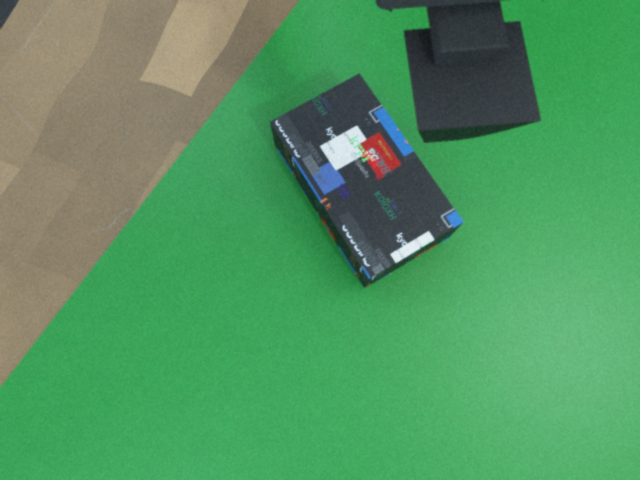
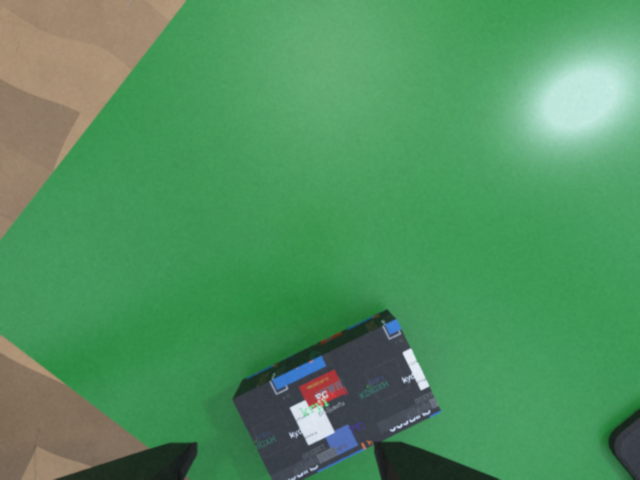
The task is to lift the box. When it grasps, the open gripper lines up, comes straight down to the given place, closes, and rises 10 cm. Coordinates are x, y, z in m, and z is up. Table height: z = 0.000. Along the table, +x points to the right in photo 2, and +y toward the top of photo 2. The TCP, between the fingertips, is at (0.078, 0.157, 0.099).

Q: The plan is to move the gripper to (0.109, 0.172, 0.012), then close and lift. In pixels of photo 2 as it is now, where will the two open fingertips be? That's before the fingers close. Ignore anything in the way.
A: (298, 338) and (407, 337)

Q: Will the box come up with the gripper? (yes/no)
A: no
